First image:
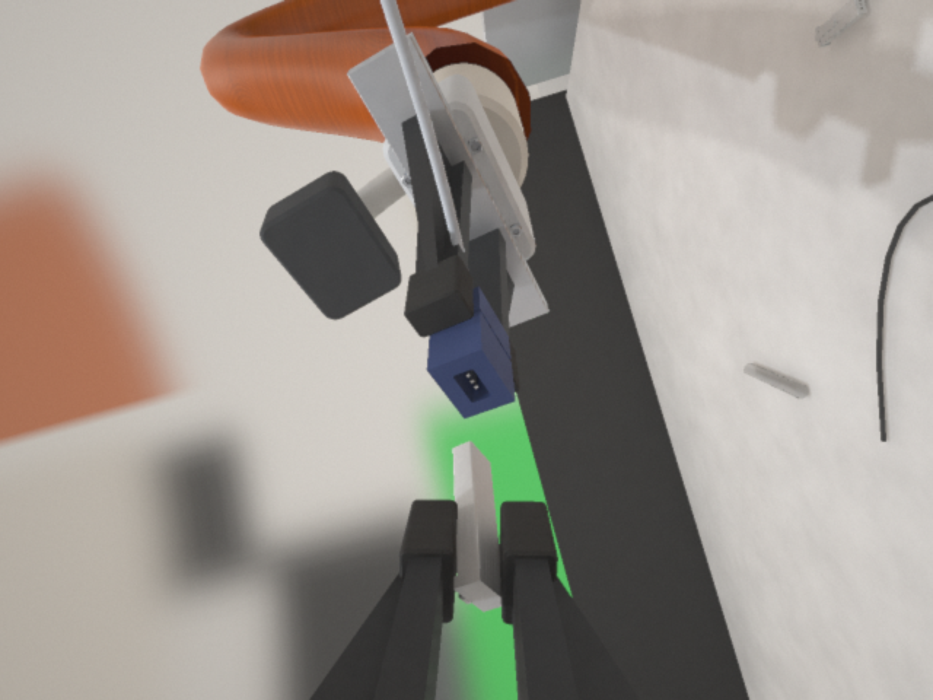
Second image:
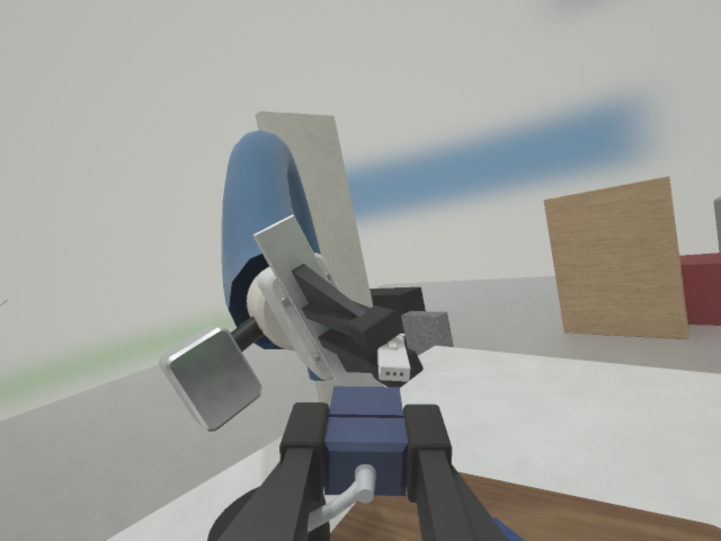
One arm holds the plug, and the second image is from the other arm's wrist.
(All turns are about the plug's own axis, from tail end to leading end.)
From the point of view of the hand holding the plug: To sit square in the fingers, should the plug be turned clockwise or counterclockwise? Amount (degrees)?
29 degrees clockwise
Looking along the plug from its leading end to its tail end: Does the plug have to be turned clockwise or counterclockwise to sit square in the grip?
counterclockwise
